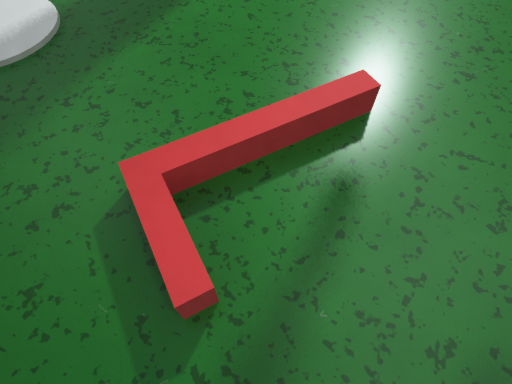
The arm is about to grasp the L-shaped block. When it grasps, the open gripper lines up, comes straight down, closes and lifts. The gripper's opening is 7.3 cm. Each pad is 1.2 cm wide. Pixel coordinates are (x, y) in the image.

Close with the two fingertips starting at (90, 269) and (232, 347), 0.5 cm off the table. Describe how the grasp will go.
It slips out as the fingers close.
